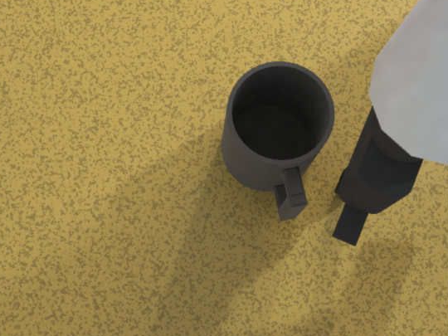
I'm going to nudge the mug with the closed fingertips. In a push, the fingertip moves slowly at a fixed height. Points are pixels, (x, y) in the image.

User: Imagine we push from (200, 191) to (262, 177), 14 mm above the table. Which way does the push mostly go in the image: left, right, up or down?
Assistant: right

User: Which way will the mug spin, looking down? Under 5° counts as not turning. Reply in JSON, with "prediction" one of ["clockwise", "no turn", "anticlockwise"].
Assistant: {"prediction": "anticlockwise"}
